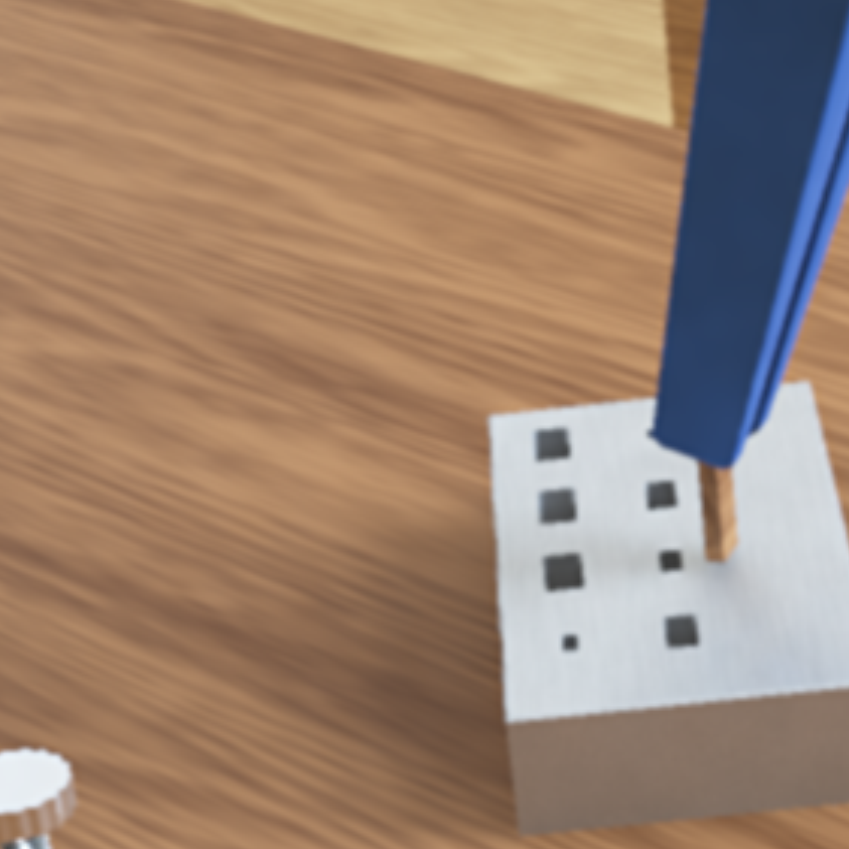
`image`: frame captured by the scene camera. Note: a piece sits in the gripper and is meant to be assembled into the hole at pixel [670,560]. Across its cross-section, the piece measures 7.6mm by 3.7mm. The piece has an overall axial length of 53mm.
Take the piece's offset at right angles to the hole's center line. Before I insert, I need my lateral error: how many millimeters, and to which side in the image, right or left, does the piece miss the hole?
8.9 mm, right
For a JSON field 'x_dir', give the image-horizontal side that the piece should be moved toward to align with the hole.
left
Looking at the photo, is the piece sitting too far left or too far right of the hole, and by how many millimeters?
Too far right, 8.9 mm
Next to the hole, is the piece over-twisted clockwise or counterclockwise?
clockwise
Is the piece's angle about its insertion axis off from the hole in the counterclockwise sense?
No.
